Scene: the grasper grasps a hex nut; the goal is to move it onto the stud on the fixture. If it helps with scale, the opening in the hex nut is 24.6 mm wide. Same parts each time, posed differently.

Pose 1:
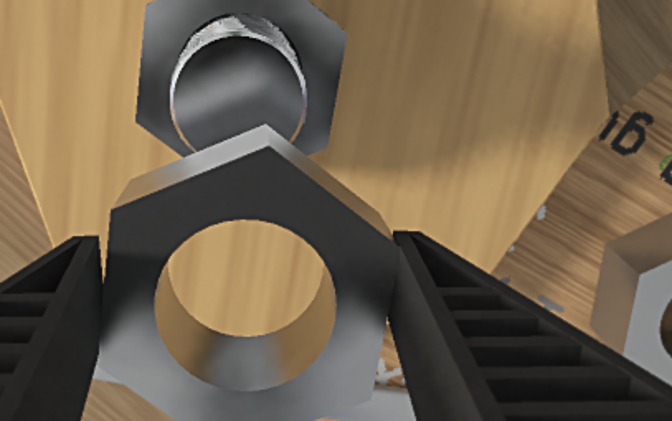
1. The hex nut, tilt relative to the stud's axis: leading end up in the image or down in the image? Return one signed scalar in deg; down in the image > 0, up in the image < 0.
4.5

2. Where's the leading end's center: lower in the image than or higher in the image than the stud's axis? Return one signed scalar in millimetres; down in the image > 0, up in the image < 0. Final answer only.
22
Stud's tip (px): [238, 102]
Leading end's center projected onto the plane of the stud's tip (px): [245, 227]
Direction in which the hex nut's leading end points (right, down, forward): [0.00, -0.30, 0.95]

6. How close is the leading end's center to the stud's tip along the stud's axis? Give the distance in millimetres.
Can't tell exactly from nearly end-on: about 8 to 23 mm. A look from the side would settle it.

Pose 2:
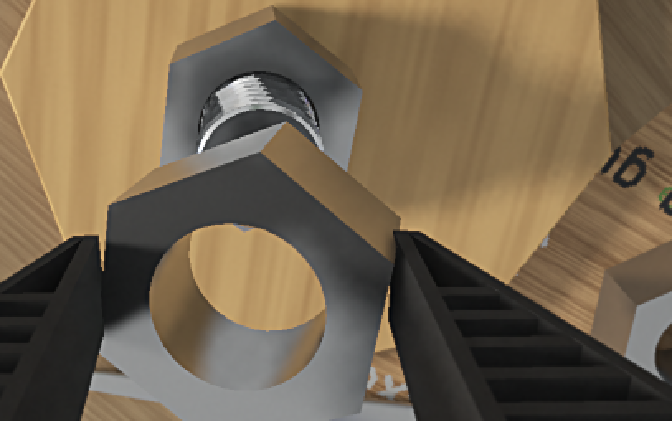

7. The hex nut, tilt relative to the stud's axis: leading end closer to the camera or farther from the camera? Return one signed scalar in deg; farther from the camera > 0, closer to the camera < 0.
4.8

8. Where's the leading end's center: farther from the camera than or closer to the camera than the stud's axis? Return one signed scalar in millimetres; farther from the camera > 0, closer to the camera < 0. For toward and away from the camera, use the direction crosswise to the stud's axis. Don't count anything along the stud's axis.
7
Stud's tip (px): [260, 169]
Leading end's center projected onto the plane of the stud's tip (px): [262, 208]
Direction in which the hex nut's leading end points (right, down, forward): [0.21, -0.35, 0.91]
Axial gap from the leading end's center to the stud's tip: 22 mm

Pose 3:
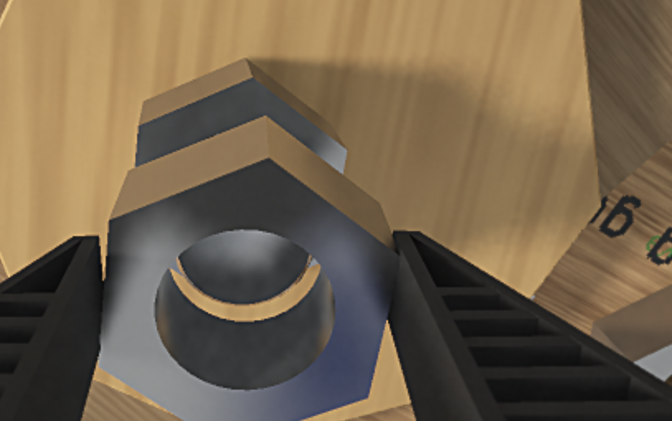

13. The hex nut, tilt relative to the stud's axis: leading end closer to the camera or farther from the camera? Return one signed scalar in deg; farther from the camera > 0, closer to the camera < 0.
-0.8

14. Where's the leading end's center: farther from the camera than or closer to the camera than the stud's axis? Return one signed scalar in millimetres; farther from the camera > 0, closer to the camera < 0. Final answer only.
0
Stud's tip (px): [244, 243]
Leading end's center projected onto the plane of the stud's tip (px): [243, 243]
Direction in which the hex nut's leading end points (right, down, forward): [0.00, -0.43, 0.90]
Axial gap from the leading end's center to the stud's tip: 4 mm

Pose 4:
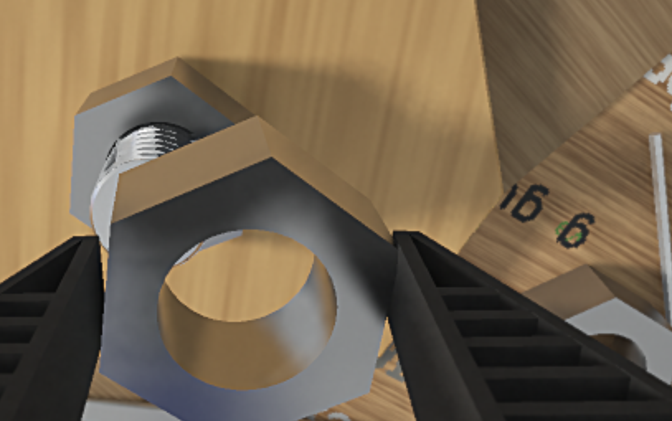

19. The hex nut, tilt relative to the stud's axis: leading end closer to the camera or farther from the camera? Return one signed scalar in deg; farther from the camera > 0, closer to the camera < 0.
0.9

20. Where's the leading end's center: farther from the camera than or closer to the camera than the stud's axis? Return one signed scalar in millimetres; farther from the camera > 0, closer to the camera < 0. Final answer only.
-9
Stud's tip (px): [149, 218]
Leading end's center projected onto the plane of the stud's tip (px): [238, 189]
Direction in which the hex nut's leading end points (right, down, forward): [-0.08, -0.42, 0.90]
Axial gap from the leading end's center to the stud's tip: 30 mm

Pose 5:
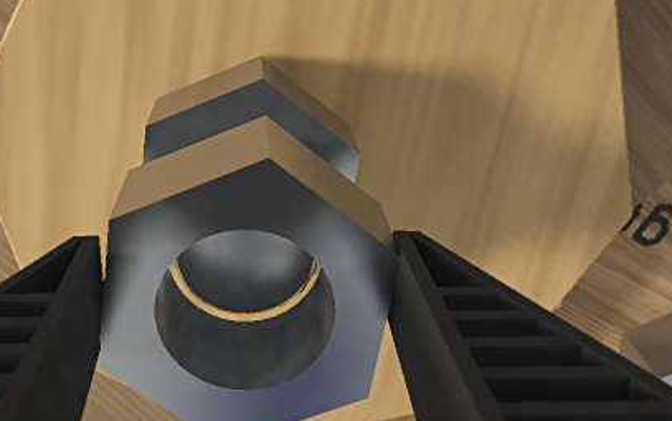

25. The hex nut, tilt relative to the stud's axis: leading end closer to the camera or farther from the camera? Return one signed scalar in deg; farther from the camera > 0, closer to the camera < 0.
0.0

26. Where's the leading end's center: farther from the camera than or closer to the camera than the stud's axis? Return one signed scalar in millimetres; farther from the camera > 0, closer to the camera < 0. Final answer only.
0
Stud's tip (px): [245, 252]
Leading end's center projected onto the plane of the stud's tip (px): [245, 252]
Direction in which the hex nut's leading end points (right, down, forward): [0.00, -0.43, 0.90]
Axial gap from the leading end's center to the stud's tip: 0 mm

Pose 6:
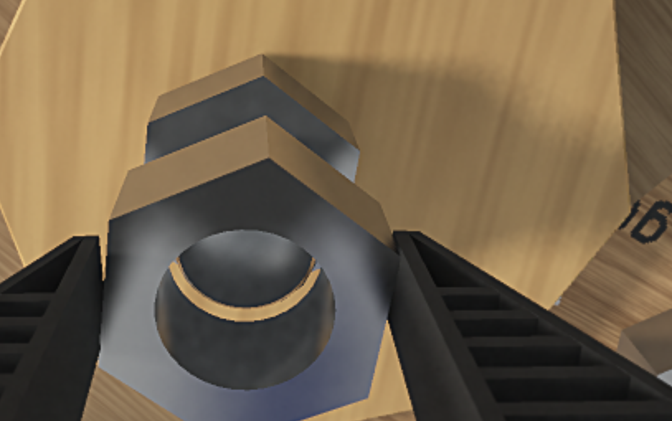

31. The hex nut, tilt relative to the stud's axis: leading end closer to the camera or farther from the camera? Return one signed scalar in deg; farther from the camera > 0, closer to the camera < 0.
0.0

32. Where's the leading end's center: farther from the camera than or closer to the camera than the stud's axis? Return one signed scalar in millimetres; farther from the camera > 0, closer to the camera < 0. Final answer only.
0
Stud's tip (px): [245, 247]
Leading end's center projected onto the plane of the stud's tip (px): [245, 247]
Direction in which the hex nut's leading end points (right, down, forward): [0.00, -0.43, 0.90]
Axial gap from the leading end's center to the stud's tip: 2 mm

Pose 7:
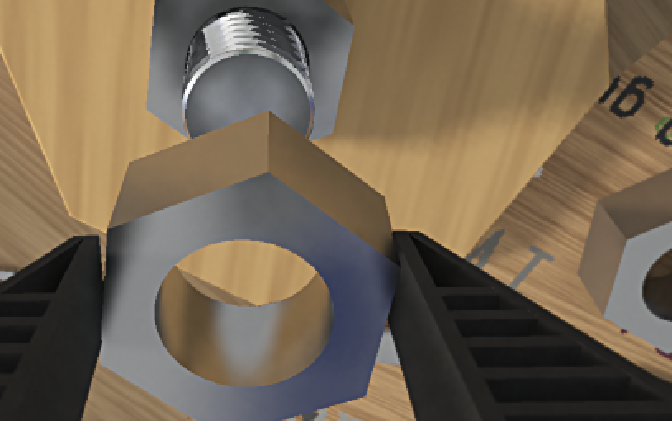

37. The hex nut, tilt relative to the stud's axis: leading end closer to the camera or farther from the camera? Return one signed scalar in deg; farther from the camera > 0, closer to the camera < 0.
0.1

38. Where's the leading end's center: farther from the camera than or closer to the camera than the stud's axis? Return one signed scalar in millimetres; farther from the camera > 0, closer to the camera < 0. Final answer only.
11
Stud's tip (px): [247, 115]
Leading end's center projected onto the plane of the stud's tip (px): [247, 174]
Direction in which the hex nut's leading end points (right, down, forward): [0.03, -0.54, 0.84]
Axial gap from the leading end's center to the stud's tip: 24 mm
